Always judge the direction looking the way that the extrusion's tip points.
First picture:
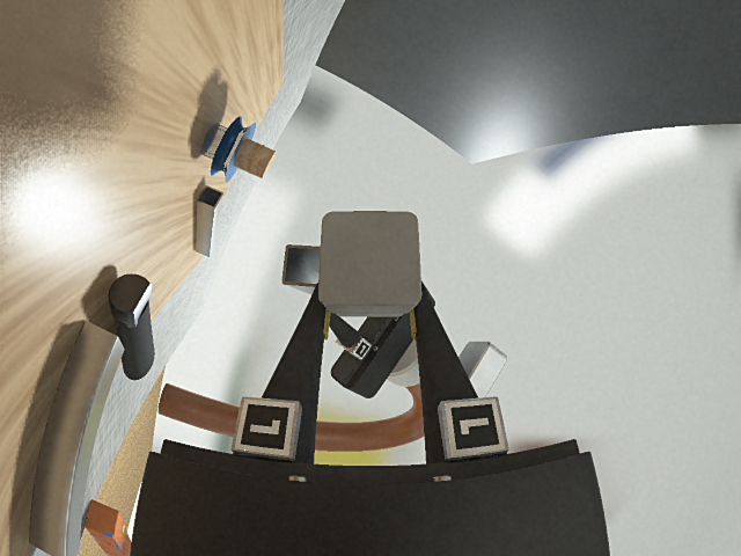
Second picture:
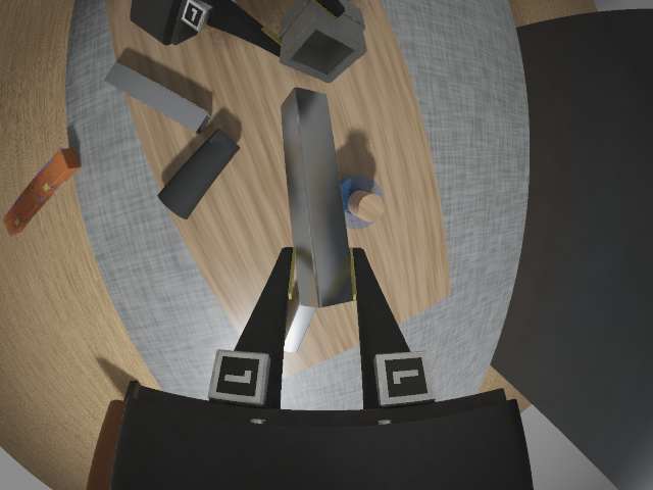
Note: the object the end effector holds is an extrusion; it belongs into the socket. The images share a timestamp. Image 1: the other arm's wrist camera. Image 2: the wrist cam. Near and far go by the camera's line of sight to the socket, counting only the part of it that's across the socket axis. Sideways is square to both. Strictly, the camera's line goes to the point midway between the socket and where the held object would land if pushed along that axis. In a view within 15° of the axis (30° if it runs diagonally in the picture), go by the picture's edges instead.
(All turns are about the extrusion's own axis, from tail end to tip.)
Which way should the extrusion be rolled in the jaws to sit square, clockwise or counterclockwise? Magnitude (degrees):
Counterclockwise, 31°
